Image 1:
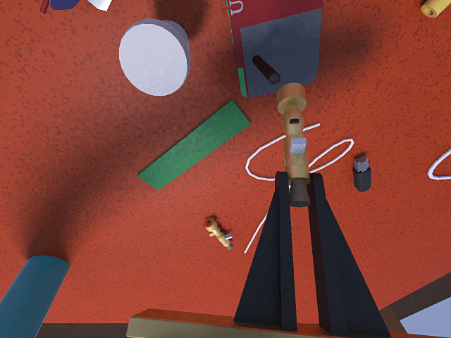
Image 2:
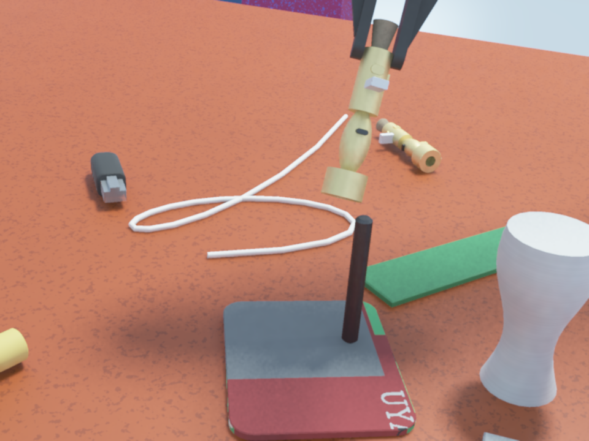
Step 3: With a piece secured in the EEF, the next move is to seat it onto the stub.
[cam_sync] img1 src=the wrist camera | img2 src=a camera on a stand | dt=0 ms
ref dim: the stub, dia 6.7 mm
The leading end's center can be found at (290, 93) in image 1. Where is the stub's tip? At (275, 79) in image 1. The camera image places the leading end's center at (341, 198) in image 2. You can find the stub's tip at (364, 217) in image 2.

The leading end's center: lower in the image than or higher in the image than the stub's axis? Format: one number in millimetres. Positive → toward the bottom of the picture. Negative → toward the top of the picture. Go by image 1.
7.0
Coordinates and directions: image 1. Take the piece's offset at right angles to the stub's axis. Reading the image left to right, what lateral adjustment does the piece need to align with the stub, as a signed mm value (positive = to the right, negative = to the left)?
-9.2 mm
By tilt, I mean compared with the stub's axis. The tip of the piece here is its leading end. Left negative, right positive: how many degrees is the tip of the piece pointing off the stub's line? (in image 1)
9°
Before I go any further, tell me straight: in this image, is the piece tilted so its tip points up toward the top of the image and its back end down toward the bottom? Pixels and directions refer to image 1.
Yes
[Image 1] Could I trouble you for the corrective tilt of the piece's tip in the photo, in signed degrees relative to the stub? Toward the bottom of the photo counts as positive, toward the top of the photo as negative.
+26°
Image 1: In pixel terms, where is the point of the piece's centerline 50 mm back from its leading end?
(296, 169)
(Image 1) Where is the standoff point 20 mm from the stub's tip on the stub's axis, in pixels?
(286, 90)
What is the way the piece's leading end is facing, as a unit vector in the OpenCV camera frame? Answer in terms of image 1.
[0.07, -0.90, 0.43]
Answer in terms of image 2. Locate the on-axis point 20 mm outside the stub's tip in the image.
(370, 167)
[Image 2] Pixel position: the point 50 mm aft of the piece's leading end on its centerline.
(373, 69)
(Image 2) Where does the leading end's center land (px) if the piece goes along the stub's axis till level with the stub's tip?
(340, 206)
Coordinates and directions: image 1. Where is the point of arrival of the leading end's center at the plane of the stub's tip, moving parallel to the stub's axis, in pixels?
(288, 91)
